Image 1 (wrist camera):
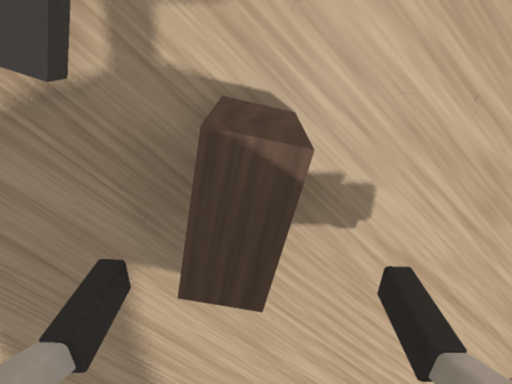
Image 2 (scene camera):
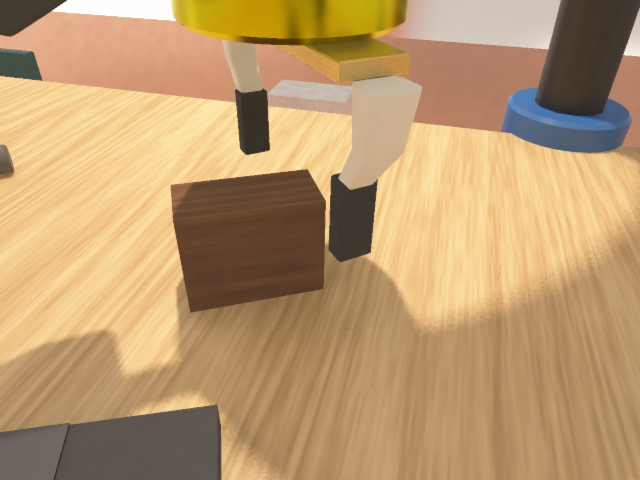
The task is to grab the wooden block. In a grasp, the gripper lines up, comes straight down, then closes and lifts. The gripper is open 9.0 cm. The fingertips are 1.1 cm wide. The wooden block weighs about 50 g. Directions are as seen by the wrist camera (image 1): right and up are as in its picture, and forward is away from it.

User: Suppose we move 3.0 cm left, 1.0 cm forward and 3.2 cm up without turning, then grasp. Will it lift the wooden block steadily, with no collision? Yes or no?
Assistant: Yes

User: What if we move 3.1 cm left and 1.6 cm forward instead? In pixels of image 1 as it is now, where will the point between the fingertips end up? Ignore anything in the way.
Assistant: (180, 266)

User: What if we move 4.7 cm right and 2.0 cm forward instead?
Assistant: (365, 263)
